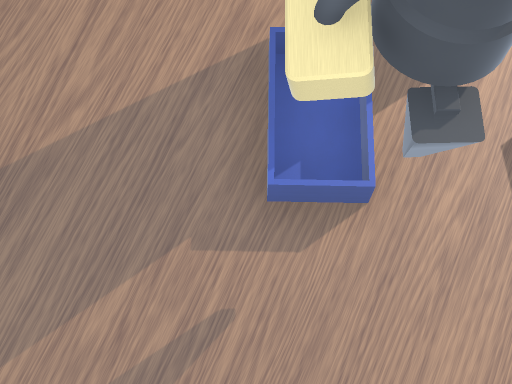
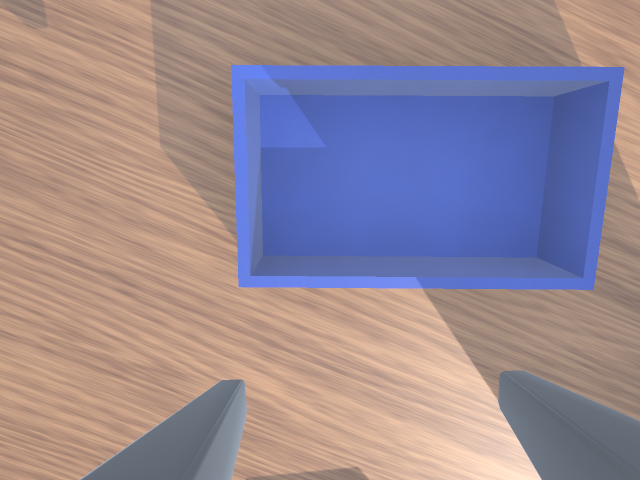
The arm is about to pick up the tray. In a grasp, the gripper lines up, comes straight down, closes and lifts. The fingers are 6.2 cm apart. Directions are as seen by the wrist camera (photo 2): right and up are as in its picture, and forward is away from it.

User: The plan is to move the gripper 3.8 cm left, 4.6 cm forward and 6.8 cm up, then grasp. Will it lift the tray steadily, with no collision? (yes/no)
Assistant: yes
